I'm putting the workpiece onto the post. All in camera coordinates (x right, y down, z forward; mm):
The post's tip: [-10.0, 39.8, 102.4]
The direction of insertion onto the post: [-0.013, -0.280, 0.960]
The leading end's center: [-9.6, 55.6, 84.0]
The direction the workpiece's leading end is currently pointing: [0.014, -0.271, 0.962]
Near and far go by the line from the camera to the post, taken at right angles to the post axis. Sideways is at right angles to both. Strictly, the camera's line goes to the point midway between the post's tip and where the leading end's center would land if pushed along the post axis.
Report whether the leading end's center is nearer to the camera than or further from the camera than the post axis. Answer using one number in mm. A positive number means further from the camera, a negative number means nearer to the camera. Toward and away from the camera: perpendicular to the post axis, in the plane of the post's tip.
10
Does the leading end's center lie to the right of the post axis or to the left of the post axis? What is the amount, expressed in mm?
1 mm right
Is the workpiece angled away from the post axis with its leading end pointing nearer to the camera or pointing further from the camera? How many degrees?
0 degrees
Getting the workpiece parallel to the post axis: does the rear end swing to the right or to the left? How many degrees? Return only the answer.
2 degrees right
